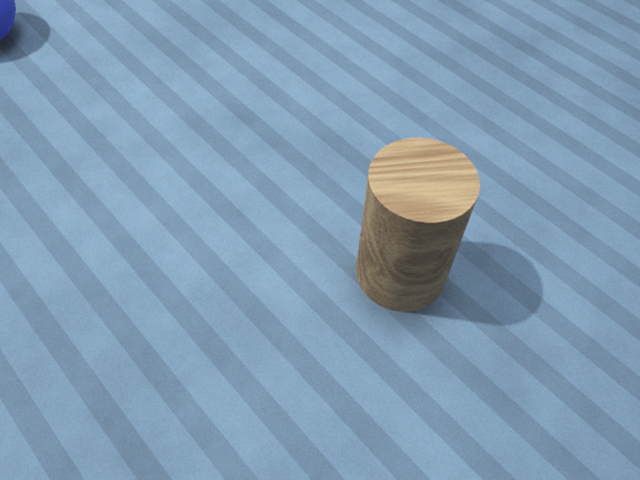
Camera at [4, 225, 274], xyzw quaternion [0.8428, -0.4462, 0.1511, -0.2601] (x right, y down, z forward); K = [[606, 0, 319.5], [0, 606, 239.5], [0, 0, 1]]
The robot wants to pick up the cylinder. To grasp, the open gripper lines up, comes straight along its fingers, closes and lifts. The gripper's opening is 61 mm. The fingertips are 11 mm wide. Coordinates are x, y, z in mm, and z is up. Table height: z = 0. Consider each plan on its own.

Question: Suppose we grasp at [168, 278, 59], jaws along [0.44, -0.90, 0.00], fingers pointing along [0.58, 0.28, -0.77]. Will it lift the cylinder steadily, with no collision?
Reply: Yes

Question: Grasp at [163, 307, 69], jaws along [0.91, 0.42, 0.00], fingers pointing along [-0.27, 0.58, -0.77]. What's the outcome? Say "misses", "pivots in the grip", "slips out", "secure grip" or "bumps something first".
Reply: slips out

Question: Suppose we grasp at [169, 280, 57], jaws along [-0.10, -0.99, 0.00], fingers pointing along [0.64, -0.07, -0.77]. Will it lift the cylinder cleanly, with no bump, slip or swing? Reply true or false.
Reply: true

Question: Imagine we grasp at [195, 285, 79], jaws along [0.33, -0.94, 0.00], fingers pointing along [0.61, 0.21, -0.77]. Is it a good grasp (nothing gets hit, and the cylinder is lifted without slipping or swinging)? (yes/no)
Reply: no

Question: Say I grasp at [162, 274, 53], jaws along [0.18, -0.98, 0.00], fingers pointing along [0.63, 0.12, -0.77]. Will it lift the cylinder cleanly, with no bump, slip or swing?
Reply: Yes.

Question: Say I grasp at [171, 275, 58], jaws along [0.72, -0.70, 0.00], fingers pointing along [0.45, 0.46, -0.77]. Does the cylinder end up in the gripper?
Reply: Yes.

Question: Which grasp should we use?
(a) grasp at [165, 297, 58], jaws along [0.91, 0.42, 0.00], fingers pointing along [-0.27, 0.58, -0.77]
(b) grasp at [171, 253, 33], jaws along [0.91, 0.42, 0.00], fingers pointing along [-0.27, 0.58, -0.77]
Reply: (a)

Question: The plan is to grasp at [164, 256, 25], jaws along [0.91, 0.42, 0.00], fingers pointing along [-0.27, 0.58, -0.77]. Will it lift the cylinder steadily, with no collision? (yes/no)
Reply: no

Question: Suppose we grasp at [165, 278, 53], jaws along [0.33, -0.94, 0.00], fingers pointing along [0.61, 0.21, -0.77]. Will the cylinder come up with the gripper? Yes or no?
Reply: Yes
